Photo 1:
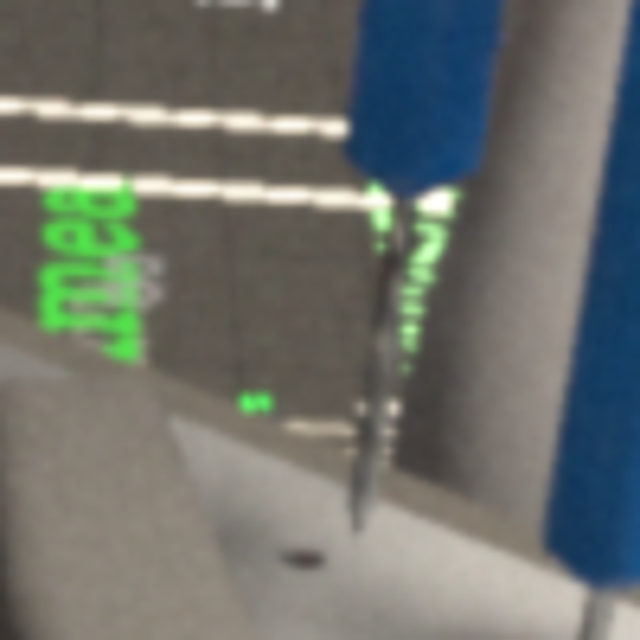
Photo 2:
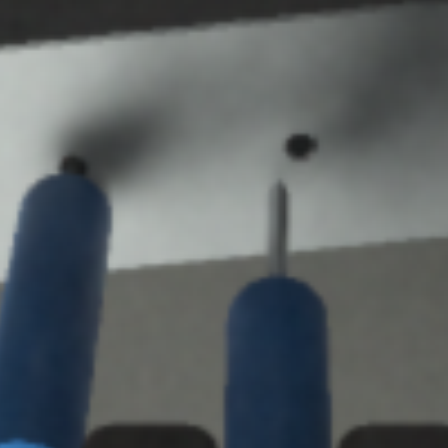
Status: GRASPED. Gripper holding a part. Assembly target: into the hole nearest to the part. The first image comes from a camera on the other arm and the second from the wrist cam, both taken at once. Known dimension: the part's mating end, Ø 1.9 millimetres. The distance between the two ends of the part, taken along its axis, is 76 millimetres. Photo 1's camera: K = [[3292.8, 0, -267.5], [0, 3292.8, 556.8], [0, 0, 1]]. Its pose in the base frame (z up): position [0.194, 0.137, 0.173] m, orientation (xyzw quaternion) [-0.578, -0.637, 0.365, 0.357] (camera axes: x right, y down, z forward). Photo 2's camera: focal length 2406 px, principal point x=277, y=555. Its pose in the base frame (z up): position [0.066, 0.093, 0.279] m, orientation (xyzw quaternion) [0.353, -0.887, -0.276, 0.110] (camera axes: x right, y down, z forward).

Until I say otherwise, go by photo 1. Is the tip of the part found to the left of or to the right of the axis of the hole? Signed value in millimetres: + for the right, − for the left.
3
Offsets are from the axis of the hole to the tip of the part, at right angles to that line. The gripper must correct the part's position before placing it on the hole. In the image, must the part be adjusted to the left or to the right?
To the left
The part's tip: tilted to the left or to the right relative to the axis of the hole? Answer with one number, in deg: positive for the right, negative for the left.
0
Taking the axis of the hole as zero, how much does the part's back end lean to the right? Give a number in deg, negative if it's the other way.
0
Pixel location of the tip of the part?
x=357, y=538
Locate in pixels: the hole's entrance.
x=302, y=557
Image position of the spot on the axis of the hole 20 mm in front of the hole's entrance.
x=337, y=285
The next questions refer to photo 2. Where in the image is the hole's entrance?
x=301, y=146
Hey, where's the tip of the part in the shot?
x=277, y=179
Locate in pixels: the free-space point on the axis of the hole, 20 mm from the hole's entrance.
x=303, y=243
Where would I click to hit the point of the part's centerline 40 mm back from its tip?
x=277, y=395
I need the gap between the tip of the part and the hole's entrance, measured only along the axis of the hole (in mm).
2 mm
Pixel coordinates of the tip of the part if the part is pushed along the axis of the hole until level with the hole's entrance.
x=277, y=172
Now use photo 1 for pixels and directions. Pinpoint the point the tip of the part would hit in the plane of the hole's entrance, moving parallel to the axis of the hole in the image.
x=354, y=559
